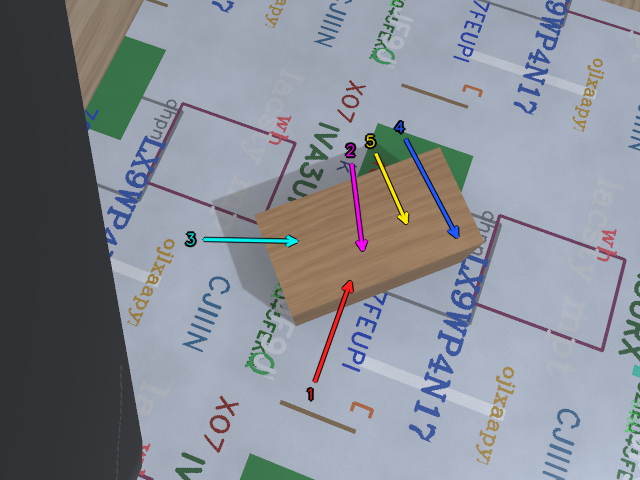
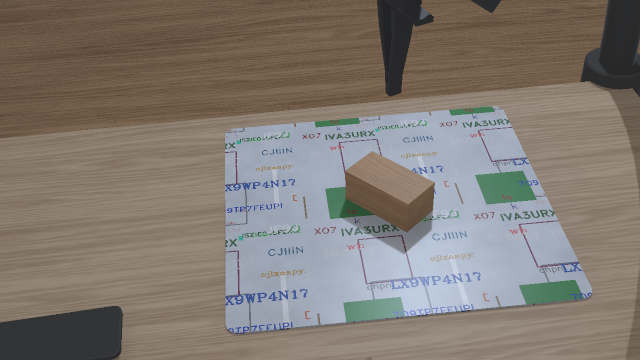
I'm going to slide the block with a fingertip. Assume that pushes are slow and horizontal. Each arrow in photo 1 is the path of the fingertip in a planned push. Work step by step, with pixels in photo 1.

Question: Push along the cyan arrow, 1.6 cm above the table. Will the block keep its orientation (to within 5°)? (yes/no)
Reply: Center of mass: [365, 240]
Path: [204, 239] to [295, 241]
The line of the push goes through the center of mass.
That leaves almost no lever to turn it.
Answer: yes
